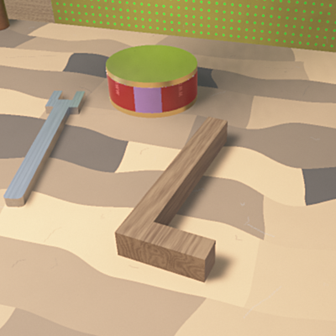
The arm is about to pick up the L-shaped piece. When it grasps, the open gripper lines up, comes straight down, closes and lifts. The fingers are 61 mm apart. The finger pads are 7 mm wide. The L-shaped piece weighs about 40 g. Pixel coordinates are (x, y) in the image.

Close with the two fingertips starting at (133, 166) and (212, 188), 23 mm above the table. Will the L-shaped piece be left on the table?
Yes.
